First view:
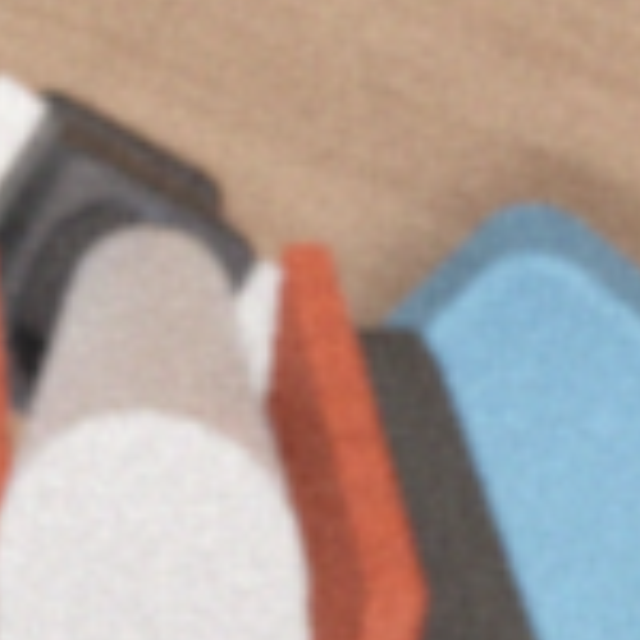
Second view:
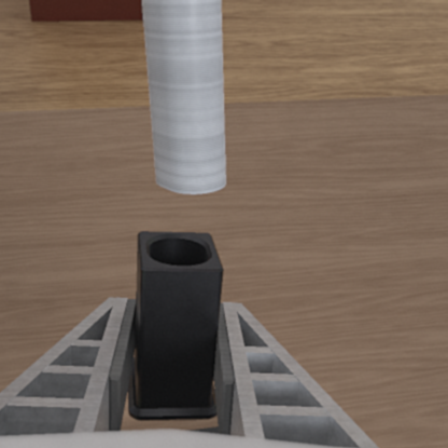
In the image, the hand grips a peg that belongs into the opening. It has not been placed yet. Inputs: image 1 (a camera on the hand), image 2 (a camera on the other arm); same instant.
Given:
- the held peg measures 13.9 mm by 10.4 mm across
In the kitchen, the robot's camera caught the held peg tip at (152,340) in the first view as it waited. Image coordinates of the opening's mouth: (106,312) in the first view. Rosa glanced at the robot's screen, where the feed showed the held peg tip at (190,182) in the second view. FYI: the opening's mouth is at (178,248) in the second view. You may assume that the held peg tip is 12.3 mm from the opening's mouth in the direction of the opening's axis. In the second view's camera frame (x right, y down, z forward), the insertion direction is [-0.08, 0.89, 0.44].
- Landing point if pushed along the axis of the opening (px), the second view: (186,246)
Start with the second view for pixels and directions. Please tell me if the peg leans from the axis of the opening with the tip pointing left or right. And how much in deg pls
Right, 6°
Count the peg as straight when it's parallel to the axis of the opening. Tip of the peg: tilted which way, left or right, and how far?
6° to the right
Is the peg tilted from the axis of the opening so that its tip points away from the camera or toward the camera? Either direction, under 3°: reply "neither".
neither
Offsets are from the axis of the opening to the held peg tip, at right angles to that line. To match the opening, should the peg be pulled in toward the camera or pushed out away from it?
Pulled in
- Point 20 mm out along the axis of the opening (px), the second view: (184,140)
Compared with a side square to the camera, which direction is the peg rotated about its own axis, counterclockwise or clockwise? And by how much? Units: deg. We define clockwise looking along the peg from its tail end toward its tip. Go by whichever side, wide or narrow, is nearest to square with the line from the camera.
Counterclockwise, 34°
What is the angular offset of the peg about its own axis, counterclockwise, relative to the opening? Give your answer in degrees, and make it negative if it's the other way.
29
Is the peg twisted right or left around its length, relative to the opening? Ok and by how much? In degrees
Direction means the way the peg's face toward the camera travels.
Right, 29°
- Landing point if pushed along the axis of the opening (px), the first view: (134,308)
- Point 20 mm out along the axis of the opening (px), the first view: (132,368)
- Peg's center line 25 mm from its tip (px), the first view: (151,397)
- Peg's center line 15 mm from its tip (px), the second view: (186,95)
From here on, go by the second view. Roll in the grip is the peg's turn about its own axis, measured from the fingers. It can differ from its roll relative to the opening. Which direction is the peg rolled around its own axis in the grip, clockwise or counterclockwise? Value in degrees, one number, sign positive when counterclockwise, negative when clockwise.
0
